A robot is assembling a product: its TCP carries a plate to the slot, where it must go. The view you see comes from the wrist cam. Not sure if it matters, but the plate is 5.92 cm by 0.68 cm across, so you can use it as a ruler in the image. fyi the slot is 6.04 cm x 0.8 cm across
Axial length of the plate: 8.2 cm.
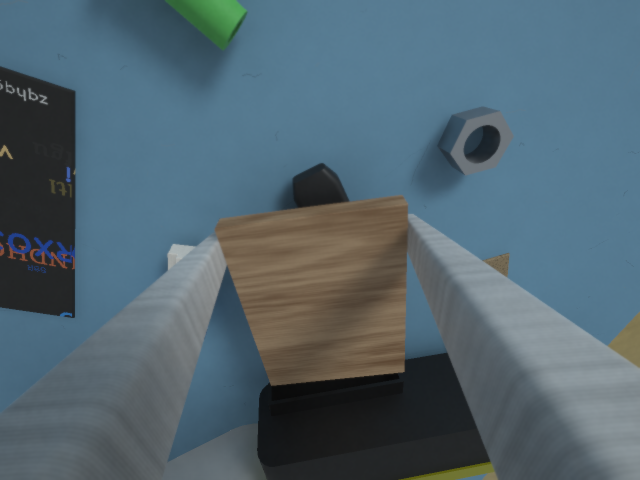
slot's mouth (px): (335, 382)
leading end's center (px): (336, 372)
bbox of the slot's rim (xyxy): [271, 364, 399, 401]
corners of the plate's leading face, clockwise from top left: (272, 372), (400, 359), (404, 372), (271, 386)
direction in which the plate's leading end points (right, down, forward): [0.13, 0.84, 0.53]
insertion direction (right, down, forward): [0.08, 0.84, 0.53]
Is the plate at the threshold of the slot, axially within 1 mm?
no
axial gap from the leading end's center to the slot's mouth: 10.3 mm
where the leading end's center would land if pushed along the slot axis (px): (337, 385)
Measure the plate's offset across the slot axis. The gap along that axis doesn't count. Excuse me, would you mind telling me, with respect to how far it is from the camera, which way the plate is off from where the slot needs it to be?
Too near the camera
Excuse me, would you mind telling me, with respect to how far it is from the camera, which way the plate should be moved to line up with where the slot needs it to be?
Farther from the camera
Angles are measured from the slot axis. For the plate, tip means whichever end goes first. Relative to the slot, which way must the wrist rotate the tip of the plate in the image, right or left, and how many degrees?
Left, 3 degrees
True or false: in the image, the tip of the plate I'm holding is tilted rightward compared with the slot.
True
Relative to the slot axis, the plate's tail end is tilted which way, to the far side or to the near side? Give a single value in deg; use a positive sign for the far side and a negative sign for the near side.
0
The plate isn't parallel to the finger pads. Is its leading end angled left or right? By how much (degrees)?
right, 3°
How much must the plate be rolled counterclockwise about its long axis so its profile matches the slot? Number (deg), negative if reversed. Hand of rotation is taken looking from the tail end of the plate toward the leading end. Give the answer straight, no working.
6
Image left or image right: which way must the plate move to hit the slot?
Image left
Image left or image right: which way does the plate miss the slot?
Image right
